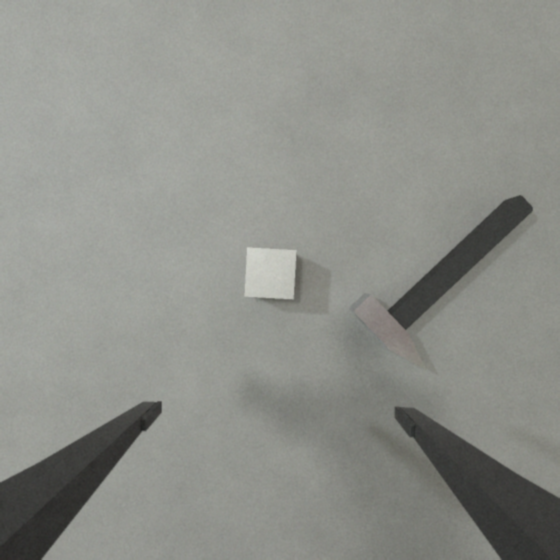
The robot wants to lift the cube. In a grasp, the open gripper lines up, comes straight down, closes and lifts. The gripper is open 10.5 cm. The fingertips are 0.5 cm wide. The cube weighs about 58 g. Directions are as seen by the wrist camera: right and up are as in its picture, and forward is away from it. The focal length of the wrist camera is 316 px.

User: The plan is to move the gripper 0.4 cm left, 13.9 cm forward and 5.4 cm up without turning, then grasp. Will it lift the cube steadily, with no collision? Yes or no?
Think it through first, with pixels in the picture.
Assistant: Open fingertips: (215, 283) and (333, 286)
Their height above the table: 1.7 cm
Way in: clear.
The fingers overlap it by 2.3 cm from their tips.
Width at the pads: 3.9 cm
Once gripped, the pads press on it head-on.
Weight: about 58 g
Center of mass: (271, 273), 1.0 cm horizontally from the middle of where it's gripped
The pads can hold that.
Answer: Yes

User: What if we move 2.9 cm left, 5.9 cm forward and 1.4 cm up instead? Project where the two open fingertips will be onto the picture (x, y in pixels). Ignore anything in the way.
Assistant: (152, 347) and (315, 351)

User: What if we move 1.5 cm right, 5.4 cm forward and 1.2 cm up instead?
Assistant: (218, 352) and (386, 356)

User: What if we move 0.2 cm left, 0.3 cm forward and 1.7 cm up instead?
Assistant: (160, 368) and (387, 373)

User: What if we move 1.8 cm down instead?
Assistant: (162, 446) and (394, 452)

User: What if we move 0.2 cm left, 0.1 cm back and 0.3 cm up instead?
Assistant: (157, 400) and (390, 405)

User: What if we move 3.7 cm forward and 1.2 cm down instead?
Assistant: (186, 402) and (370, 406)

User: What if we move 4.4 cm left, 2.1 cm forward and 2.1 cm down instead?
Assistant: (92, 431) and (294, 435)

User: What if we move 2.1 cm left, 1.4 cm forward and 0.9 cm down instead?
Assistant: (129, 414) and (341, 419)
